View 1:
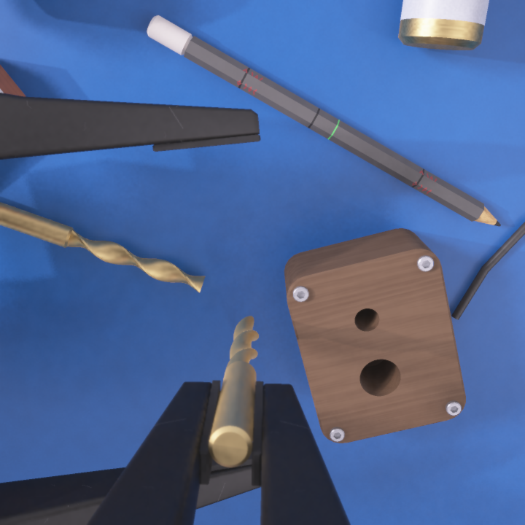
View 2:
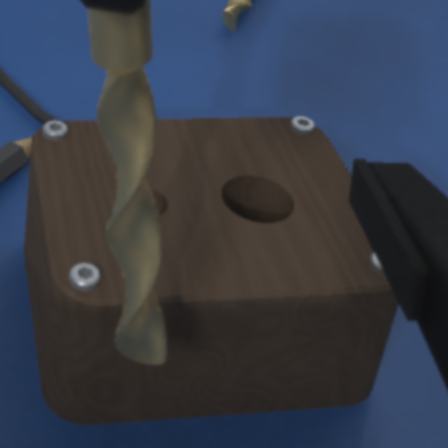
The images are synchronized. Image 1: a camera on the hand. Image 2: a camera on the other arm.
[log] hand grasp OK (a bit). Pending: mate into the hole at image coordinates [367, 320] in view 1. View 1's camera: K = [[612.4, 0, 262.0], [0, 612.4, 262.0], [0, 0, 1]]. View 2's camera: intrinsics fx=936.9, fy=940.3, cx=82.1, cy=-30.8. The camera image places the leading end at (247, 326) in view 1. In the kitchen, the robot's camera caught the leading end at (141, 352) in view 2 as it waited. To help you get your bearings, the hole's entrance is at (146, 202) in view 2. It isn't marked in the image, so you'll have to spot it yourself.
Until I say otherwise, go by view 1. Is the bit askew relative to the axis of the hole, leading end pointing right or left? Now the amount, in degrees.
1° left
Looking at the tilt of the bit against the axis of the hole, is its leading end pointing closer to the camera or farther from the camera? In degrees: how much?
9° farther
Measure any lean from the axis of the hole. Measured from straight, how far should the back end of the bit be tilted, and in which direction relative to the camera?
9°, away from the camera
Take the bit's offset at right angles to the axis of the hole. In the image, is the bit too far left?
Yes
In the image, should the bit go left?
No
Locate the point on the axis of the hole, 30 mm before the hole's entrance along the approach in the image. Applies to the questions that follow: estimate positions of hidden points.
(382, 356)
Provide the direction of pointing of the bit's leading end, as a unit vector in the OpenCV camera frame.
[0.01, -0.13, 0.99]
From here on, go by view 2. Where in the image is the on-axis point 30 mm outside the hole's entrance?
(164, 74)
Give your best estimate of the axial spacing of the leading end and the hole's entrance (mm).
4.5
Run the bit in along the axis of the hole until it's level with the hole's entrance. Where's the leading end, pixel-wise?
(138, 373)
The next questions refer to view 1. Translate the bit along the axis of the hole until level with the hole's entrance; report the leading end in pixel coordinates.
(247, 321)
